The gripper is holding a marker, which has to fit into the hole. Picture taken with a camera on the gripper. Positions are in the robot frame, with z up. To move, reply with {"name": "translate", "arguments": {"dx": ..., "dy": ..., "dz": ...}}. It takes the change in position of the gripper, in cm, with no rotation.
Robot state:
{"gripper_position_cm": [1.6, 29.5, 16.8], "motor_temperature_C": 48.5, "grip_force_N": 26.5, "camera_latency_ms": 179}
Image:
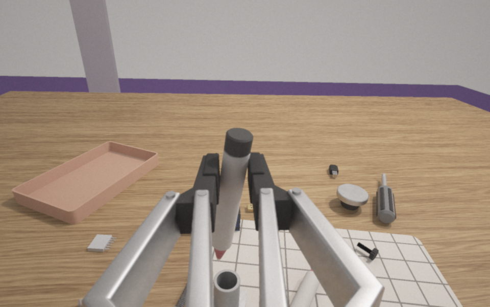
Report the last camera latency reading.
179 ms

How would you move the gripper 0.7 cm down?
{"name": "translate", "arguments": {"dx": 0.0, "dy": 0.0, "dz": -0.7}}

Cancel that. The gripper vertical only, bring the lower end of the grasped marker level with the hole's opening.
{"name": "translate", "arguments": {"dx": 0.0, "dy": 0.0, "dz": -1.9}}
